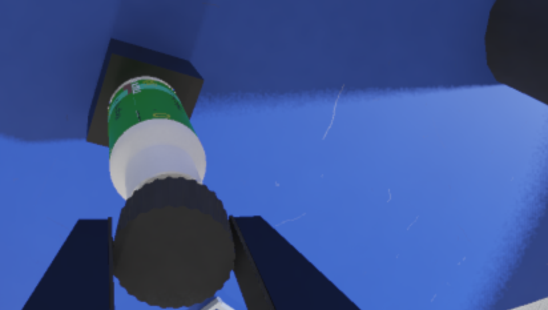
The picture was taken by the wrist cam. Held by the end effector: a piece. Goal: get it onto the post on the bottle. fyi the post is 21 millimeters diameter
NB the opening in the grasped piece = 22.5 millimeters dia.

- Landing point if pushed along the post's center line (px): (168, 206)

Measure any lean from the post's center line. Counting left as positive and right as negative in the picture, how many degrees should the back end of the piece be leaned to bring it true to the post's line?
-7°

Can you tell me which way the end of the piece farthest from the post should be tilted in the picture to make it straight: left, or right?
Right
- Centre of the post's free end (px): (168, 208)

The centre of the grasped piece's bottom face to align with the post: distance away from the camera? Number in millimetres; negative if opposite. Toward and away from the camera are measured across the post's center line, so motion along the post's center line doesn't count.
0

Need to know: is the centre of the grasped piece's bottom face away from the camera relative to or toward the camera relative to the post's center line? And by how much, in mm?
0 mm
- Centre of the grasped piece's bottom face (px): (173, 226)
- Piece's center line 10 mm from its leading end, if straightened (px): (179, 252)
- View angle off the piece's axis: 29 degrees

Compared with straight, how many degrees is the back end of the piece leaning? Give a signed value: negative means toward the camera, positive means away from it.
-7°
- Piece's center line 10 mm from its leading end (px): (173, 248)
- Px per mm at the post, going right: 3.9
